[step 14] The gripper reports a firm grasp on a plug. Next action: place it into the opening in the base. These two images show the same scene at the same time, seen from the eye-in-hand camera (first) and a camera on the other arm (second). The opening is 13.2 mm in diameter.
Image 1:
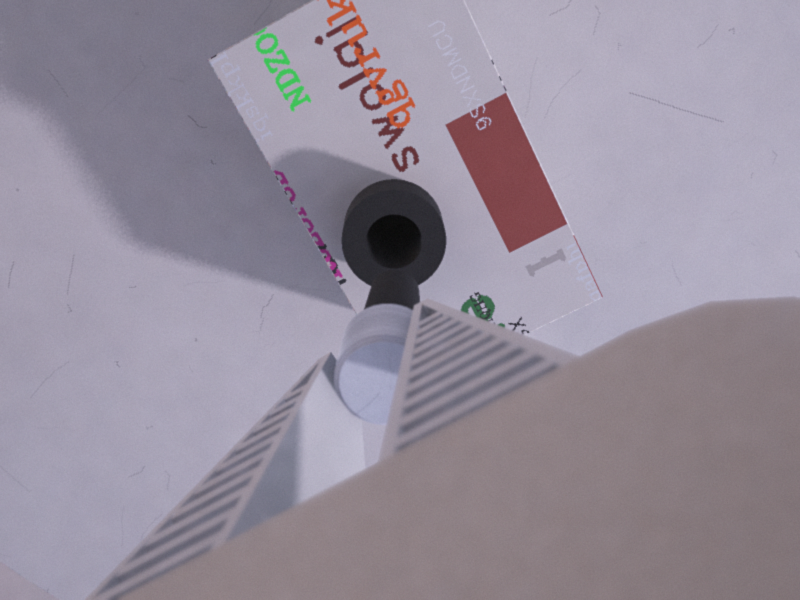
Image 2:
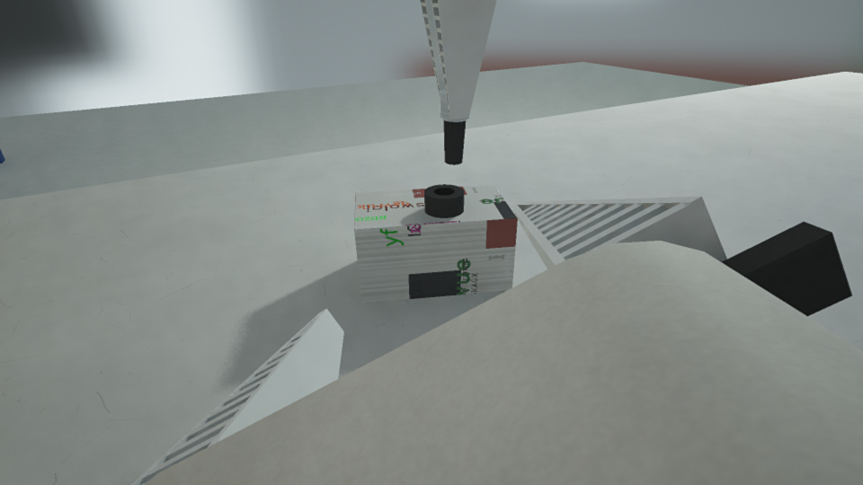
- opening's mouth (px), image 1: (394, 241)
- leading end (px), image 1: (394, 292)
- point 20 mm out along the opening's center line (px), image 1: (394, 267)
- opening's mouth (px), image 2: (444, 191)
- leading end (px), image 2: (453, 161)
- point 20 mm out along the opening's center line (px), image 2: (444, 159)
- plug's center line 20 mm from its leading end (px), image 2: (454, 128)
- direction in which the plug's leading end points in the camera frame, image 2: [-0.01, 0.85, 0.52]
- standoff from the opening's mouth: 19.5 mm
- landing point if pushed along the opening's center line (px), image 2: (453, 192)
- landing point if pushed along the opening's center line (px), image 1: (394, 265)

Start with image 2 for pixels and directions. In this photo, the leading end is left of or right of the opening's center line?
right

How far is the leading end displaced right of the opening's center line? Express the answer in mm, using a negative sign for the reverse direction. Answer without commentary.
5.5

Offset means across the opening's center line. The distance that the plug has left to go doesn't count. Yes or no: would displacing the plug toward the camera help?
No

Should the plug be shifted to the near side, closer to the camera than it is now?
No

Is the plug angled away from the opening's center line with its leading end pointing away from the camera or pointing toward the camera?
away
